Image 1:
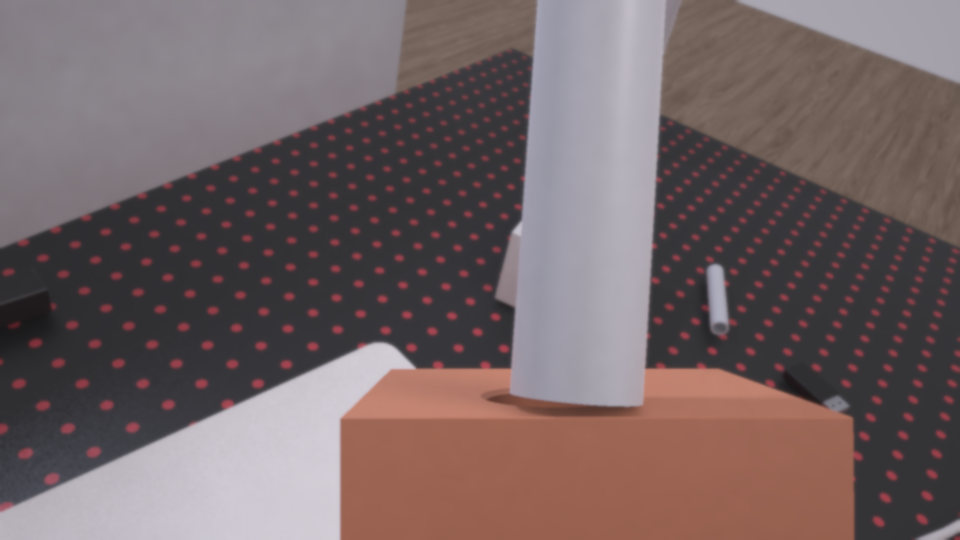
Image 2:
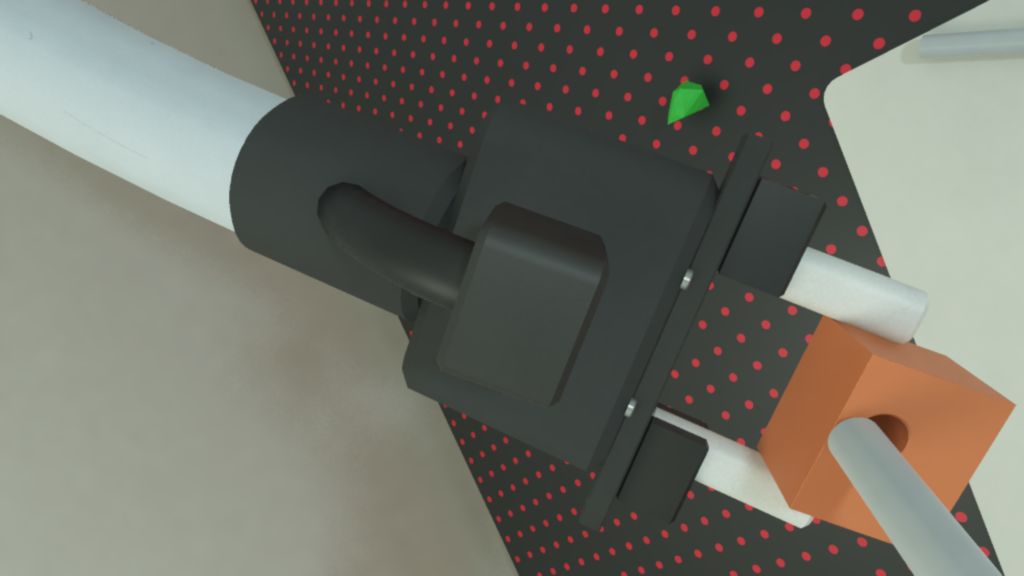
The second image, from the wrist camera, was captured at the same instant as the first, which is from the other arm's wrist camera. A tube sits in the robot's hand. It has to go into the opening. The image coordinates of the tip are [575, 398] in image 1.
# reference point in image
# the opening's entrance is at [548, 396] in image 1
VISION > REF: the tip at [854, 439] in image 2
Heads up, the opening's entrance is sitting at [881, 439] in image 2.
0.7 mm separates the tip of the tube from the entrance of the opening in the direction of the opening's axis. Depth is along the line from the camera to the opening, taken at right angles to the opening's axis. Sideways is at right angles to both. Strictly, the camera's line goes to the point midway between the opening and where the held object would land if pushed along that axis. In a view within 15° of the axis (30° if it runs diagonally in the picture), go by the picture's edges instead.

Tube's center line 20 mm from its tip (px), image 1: [591, 155]
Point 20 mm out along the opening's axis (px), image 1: [547, 170]
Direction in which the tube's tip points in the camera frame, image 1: [-0.08, 0.99, -0.09]
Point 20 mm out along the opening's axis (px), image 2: [930, 493]
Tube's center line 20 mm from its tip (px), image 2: [901, 502]
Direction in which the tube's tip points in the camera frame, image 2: [0.03, -0.37, 0.93]
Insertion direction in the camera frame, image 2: [0.07, -0.28, 0.96]
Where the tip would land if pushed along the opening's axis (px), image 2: [853, 437]
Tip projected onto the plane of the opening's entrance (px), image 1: [575, 406]
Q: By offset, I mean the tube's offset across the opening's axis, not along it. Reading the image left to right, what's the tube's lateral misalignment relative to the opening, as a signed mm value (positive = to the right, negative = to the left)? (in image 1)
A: +2.3 mm
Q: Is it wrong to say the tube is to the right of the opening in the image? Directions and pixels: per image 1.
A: No
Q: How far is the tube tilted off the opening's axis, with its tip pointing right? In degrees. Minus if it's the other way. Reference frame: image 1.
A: -3.9
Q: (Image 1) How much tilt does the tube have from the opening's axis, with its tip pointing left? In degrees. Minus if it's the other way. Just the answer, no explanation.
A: 3.9
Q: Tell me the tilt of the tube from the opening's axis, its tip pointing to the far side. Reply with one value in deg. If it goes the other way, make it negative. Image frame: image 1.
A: -4.4
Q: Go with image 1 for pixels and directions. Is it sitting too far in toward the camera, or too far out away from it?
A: Too far in toward the camera
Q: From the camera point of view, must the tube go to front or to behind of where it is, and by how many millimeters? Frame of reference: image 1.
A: To behind, 5.4 mm
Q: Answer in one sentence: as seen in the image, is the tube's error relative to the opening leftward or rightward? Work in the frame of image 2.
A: Its error is leftward.
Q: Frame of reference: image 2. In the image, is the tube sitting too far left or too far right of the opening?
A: Left
